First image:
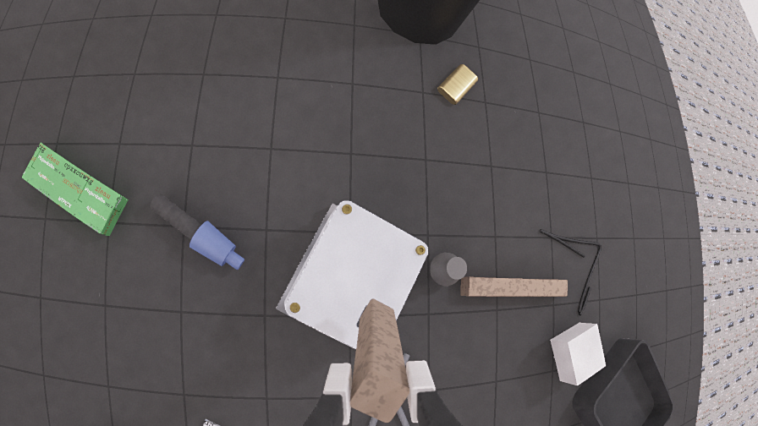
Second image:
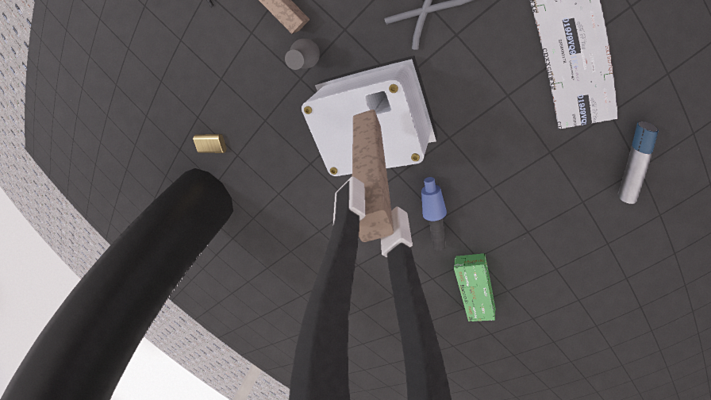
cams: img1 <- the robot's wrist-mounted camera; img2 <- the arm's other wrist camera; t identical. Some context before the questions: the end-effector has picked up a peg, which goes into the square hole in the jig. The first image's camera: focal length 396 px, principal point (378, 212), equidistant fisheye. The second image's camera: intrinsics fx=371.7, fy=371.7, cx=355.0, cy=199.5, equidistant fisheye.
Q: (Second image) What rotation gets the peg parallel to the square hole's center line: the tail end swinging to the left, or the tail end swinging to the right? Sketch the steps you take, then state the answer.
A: Leading end at (367, 122)
50 mm back along its center line: (369, 166)
If it were straight, that would be at (339, 162)
The difference has a component of 29.0 px to the right
At about 1.94 px/mm, that's 29.0 / 1.94 = 14.9 mm
Its tail end leans asin(14.9 / 50) = 17° that way, so its leading end points to the left
Answer: left
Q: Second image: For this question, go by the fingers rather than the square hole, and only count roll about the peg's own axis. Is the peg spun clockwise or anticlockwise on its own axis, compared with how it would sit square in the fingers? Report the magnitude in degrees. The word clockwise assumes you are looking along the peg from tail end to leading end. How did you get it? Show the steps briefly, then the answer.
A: Across its leading end, its midline runs from (356, 125) to (377, 118)
Square in the fingers, that would run from (359, 129) to (374, 114)
So it's rolled about 31° clockwise
Answer: clockwise, 31 degrees
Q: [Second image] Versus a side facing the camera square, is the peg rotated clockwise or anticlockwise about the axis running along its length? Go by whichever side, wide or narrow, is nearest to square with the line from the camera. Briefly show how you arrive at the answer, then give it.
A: Across its leading end, its midline runs from (356, 125) to (377, 118)
Square to the camera, that would run from (355, 122) to (378, 121)
So it's rolled about 16° anticlockwise
Answer: anticlockwise
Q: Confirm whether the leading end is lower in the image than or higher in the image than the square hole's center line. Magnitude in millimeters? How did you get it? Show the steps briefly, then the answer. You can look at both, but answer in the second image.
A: Leading end at (367, 122), square hole at (378, 103)
Gap along the axis ≈ 19.7 mm
Pushed straight in, it lands at (375, 110)
Its miss has a component of 7.0 px toward the bottom of the picture
Scale that way ≈ 1.4 px/mm
Offset = 7.0 / 1.4 = 5.0 mm
Answer: lower, 5.0 mm
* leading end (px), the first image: (377, 315)
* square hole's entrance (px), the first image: (372, 320)
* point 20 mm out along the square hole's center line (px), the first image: (380, 324)
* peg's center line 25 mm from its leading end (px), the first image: (377, 329)
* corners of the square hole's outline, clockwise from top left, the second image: (364, 95), (384, 90), (391, 111), (371, 115)
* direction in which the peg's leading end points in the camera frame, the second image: [0.00, -0.62, 0.79]
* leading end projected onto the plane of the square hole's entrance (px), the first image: (368, 312)
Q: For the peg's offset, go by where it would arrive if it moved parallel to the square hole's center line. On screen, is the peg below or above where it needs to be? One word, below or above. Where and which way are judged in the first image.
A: above
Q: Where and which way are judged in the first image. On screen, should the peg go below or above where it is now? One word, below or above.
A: below
